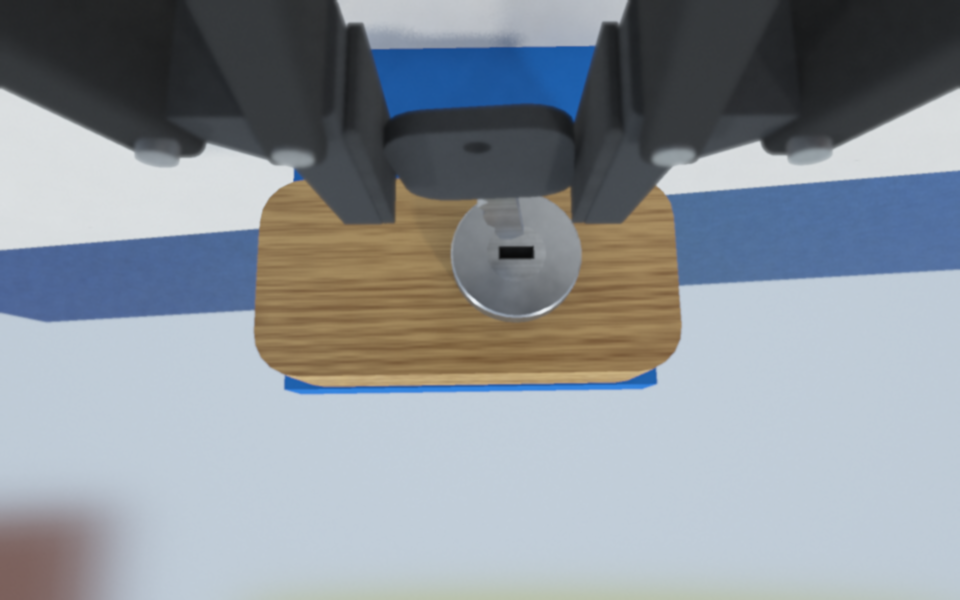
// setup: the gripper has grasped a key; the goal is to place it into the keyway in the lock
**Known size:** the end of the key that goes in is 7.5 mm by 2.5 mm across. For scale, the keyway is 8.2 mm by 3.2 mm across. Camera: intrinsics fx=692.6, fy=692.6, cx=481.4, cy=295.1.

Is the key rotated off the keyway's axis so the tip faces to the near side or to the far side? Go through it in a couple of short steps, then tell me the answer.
Tip at (506, 233)
50 mm back along its center line: (475, 131)
If it were straight, that would be at (517, 125)
The difference has a component of 10.3 px to the near side
At about 6.77 px/mm, that's 10.3 / 6.77 = 1.5 mm
Its back end leans asin(1.5 / 50) = 2° that way, so its tip points to the far side
So: far side
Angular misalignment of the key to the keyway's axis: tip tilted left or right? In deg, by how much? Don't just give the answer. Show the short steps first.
Tip at (506, 233)
50 mm back along its center line: (475, 131)
If it were straight, that would be at (517, 125)
The difference has a component of 40.5 px left
At about 7.28 px/mm, that's 40.5 / 7.28 = 5.6 mm
Its back end leans asin(5.6 / 50) = 6° that way, so its tip points right
So: right, 6°
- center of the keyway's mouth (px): (516, 252)
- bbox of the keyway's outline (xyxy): [498, 245, 534, 259]
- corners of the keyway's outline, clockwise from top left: (498, 246), (534, 245), (534, 259), (498, 259)
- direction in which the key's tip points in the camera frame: [0.12, 0.19, 0.97]
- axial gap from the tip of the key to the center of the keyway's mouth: 14.7 mm
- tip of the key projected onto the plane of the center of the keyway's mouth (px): (504, 252)
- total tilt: 7°
